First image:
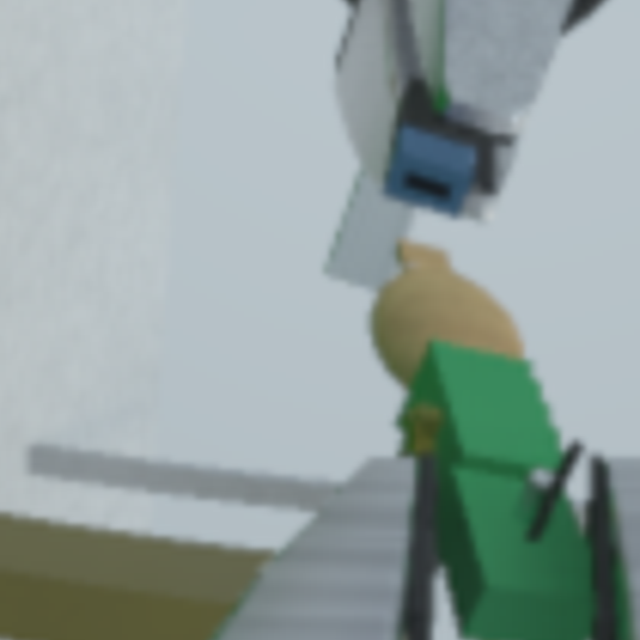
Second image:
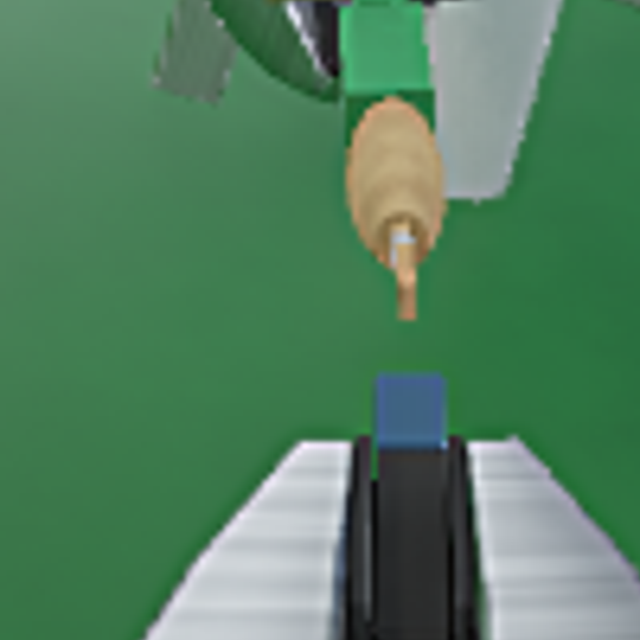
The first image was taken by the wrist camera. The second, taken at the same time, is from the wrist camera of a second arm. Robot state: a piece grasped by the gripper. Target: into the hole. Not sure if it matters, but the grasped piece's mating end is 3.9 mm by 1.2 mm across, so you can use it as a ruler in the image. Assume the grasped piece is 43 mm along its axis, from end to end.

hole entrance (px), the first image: (427, 186)
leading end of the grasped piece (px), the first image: (419, 249)
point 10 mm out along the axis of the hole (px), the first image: (423, 228)
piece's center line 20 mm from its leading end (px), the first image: (464, 395)
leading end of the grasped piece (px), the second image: (407, 301)
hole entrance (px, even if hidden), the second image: (410, 418)
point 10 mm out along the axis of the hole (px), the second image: (409, 333)
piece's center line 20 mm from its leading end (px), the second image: (390, 125)
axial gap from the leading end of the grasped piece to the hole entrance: 14.2 mm
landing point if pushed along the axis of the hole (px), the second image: (408, 419)
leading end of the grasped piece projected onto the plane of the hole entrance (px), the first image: (426, 186)
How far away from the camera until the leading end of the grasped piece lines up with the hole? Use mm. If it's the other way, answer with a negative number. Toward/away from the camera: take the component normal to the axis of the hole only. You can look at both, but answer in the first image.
-0.1
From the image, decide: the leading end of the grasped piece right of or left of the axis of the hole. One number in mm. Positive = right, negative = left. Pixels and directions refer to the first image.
-0.1
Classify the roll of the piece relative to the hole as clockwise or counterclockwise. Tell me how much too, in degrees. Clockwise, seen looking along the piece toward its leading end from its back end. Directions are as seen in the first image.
Unclear from this view: probably between 6 deg clockwise and 25 deg counterclockwise. I'd look again from closer, or from another side.
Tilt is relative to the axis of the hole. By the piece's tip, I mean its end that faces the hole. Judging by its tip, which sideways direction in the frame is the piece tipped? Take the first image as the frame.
Left
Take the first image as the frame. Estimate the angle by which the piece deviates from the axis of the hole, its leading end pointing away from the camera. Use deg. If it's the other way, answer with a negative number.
-7
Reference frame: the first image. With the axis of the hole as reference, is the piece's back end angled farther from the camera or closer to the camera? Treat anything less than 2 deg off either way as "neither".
farther
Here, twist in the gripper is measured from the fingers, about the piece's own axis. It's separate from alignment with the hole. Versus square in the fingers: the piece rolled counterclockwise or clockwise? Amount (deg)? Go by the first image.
Hard to tell from this view: somewhere between 42 deg clockwise and 11 deg clockwise. A closer look or another angle would help.
